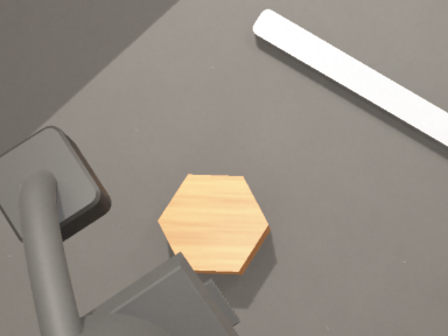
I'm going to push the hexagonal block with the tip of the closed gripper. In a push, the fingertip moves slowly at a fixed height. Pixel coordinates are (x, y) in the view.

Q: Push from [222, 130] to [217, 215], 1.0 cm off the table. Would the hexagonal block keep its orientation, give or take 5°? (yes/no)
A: yes
